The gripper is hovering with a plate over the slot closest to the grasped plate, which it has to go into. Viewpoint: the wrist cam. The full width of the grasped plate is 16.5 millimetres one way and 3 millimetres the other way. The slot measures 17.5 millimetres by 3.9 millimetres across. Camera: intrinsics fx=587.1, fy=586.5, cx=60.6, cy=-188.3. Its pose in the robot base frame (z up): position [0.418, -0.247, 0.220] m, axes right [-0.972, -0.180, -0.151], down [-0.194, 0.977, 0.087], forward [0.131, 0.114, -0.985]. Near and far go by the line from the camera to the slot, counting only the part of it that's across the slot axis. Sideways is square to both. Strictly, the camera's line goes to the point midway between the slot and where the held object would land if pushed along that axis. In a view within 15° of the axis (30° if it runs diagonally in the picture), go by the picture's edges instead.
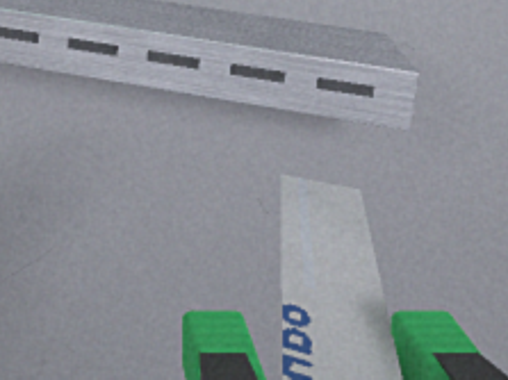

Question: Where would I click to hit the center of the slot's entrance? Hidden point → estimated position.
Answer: (257, 73)

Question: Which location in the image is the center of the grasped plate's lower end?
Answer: (319, 187)

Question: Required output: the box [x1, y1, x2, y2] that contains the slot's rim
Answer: [229, 63, 285, 83]

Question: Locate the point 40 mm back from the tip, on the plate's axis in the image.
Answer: (336, 331)

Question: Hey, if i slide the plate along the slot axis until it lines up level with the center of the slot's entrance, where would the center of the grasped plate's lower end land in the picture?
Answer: (268, 57)

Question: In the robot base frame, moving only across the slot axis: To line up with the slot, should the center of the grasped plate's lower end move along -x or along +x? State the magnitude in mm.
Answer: +x, 2.1 mm

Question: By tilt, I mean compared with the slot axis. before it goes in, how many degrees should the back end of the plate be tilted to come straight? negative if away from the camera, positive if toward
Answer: -9.4°

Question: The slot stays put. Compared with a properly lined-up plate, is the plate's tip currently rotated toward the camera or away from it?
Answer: The tip is rotated 9.4° away from the camera.

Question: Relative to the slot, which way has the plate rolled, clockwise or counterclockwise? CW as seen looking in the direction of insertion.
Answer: counterclockwise

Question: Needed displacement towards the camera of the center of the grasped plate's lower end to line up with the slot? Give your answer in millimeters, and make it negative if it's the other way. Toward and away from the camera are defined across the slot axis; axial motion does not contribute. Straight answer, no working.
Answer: -4.2

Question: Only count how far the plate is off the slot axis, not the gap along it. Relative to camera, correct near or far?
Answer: Far

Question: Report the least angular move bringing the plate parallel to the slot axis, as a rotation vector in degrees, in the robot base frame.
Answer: [-3, -12, 0]

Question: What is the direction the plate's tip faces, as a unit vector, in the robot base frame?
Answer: [-0.22, 0.06, -0.97]

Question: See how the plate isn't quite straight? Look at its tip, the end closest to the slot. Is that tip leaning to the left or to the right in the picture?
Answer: Right
